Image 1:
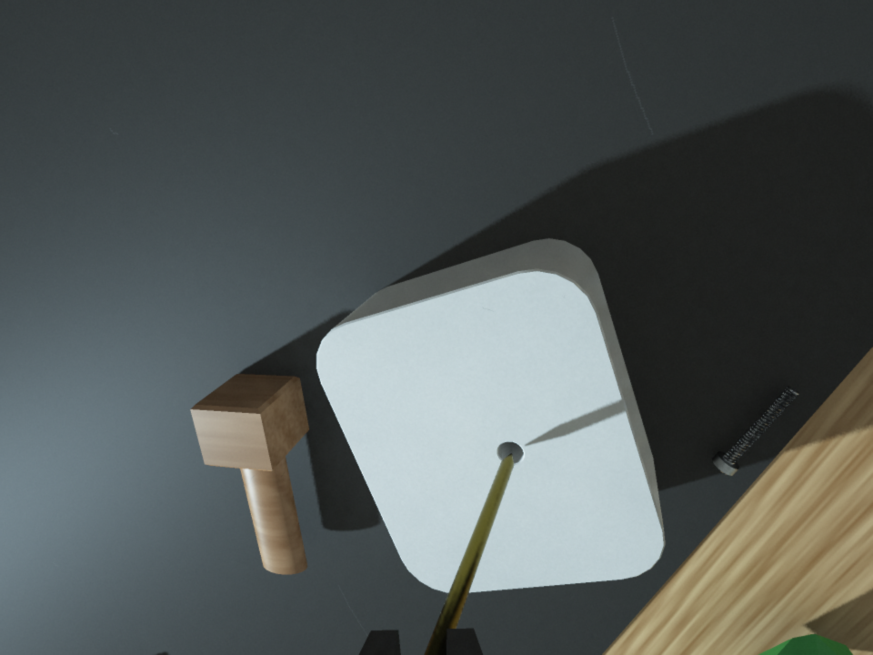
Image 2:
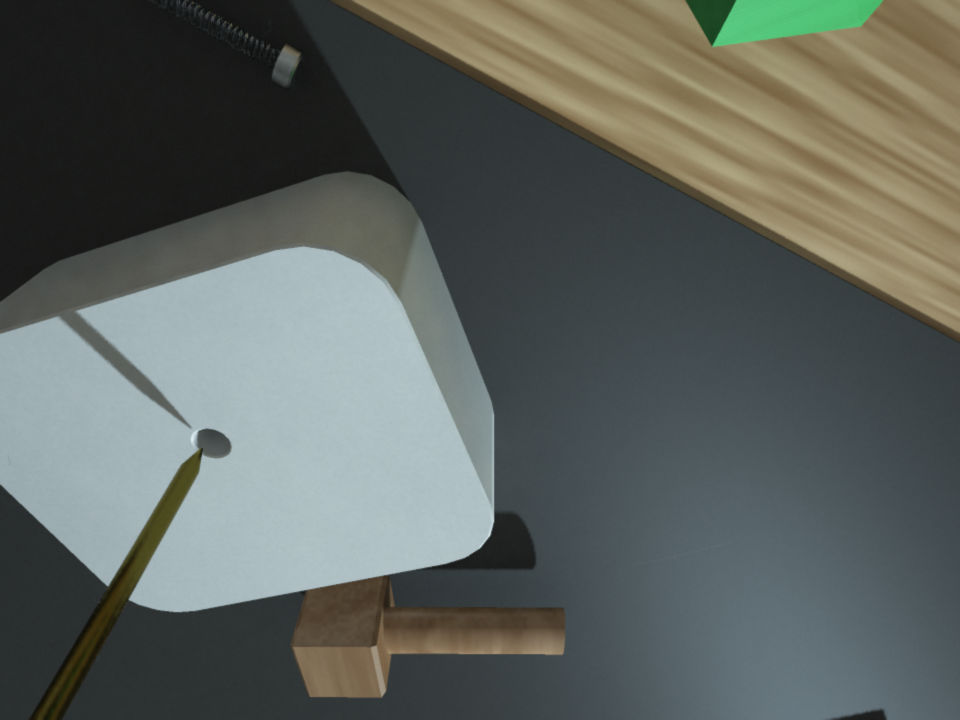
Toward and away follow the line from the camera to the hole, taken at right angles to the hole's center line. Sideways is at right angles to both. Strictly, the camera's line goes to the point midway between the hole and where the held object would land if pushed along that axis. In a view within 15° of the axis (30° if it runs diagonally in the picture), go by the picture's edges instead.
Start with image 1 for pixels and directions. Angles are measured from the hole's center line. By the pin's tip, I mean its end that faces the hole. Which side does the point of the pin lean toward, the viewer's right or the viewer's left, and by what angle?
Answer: The viewer's right, 3°

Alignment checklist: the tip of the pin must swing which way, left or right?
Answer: left

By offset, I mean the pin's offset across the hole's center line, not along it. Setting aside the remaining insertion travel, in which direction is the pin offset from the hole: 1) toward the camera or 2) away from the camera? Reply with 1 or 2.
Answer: 1

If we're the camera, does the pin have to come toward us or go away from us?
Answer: away from us

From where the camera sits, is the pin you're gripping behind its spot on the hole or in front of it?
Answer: In front

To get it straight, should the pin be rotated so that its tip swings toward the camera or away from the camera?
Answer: Toward the camera
